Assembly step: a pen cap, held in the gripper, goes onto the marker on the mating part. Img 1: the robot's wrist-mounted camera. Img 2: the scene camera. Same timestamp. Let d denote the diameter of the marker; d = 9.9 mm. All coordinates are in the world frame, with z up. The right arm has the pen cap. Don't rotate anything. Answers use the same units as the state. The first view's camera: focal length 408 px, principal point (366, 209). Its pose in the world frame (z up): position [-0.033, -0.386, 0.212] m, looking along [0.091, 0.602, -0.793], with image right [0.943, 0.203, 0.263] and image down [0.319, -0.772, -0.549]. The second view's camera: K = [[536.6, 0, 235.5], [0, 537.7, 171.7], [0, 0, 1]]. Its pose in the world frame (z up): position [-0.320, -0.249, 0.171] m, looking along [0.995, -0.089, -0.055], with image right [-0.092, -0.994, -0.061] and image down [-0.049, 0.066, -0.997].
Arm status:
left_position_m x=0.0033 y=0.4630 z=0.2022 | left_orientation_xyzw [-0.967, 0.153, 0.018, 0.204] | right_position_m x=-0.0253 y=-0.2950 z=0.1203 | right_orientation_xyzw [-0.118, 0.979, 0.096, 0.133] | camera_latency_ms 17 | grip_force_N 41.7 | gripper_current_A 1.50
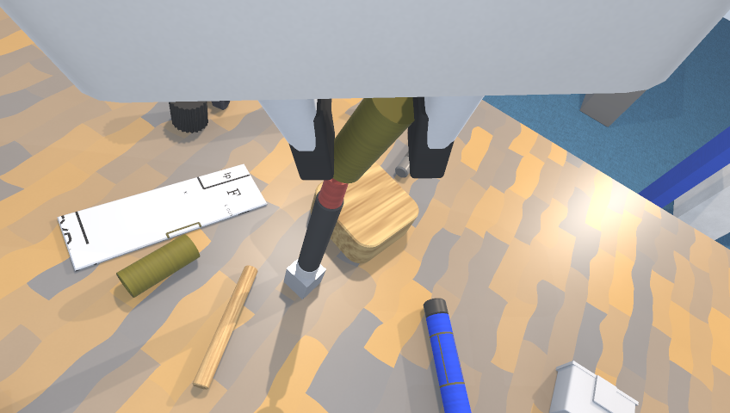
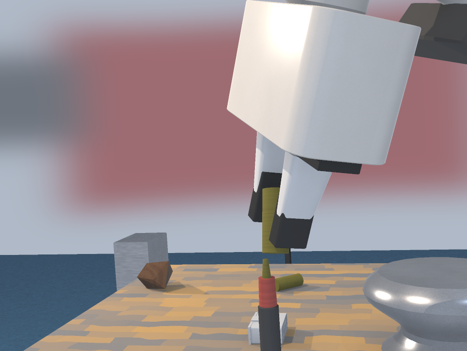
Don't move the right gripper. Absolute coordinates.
x=-0.0253 y=-0.2950 z=0.1203
